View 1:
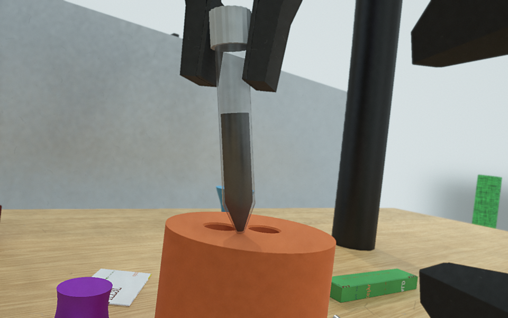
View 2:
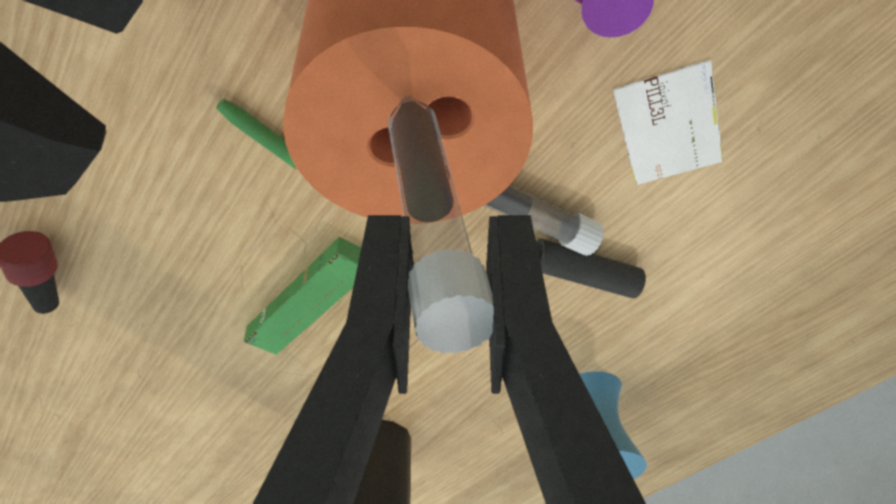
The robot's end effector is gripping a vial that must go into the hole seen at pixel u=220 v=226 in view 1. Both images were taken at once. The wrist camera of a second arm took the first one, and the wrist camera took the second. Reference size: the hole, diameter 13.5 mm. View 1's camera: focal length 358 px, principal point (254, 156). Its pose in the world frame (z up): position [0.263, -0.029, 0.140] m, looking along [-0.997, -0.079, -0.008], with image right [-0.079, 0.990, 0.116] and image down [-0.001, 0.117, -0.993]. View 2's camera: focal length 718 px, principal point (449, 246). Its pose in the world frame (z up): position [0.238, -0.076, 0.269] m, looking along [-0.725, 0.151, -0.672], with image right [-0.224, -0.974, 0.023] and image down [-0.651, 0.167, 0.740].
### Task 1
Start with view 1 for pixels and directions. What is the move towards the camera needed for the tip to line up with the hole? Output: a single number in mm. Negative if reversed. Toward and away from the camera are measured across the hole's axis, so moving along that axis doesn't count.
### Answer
-9.7
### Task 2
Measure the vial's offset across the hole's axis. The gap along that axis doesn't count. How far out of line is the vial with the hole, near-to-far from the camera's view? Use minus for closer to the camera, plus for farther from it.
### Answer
-9.7 mm
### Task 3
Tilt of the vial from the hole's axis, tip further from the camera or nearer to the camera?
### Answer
Further
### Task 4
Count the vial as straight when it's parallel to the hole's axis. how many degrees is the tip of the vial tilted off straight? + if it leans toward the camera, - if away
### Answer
-3°
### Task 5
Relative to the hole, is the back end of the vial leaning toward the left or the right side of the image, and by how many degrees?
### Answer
Toward the left side, 9 degrees
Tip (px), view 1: (240, 232)
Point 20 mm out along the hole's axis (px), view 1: (226, 178)
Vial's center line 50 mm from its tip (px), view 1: (234, 102)
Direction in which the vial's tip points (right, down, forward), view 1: [0.04, 1.00, 0.08]
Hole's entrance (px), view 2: (447, 118)
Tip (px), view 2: (407, 100)
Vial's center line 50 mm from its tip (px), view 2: (432, 215)
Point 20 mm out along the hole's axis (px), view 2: (449, 166)
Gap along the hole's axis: 0.4 mm
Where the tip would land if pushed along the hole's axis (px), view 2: (407, 99)
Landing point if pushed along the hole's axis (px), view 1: (240, 233)
